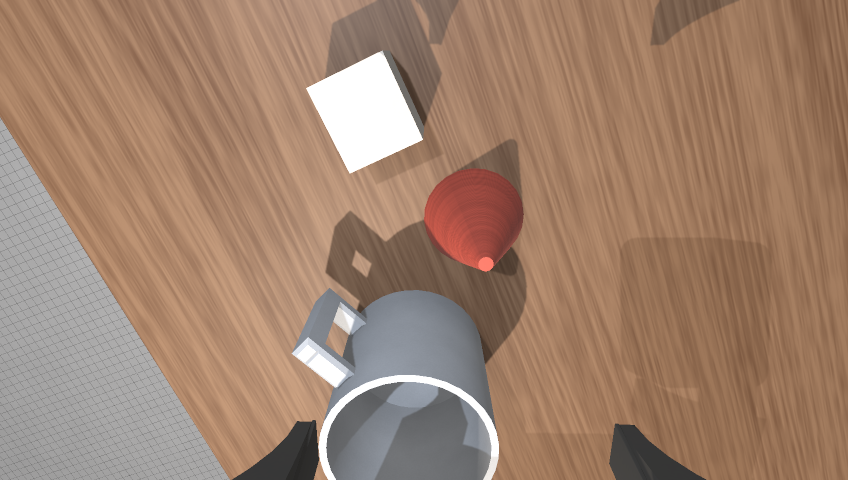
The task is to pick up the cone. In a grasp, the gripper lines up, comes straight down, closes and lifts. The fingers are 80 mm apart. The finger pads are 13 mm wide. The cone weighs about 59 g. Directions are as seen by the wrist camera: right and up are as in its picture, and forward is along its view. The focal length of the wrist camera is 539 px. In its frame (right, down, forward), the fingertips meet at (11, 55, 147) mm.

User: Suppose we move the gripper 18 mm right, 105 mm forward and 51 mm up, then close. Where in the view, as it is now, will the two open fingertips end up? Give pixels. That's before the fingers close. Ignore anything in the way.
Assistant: (400, 248) and (571, 249)

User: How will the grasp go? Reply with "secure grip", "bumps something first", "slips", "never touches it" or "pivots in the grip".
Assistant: secure grip

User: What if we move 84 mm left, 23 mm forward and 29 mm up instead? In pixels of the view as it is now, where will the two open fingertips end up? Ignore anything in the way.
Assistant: (66, 320) and (319, 322)

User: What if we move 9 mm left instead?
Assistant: (284, 439) and (577, 443)

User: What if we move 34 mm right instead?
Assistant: (443, 440) and (737, 443)

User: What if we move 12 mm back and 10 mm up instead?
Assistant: (308, 419) and (628, 422)

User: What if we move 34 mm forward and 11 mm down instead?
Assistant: (336, 435) and (575, 438)

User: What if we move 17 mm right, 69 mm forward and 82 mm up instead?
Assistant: (392, 171) and (593, 172)
